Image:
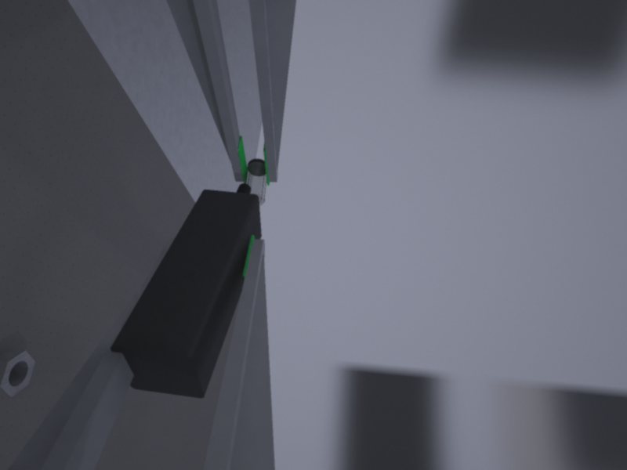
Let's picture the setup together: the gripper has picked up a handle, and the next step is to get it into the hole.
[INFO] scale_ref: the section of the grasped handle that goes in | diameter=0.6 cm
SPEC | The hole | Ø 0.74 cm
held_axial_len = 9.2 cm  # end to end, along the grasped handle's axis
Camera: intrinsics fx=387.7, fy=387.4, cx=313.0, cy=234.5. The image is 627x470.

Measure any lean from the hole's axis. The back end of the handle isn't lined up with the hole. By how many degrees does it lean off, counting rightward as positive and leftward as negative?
-9°
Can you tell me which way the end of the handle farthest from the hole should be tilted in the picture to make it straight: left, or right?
Right
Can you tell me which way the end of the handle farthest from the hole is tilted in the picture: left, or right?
Left
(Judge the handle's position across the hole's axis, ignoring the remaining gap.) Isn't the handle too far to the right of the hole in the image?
No
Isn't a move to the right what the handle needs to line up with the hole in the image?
Yes
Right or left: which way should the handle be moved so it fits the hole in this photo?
right
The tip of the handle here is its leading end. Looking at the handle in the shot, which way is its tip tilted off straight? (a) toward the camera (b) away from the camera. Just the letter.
b
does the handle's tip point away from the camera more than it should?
yes
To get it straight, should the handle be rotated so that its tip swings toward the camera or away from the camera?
Toward the camera
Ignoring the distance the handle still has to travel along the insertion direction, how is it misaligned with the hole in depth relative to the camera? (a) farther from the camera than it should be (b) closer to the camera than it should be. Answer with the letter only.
b
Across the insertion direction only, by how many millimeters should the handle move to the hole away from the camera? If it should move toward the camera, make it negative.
+6.7 mm
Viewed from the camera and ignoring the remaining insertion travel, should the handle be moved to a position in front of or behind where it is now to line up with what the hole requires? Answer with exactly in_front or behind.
behind
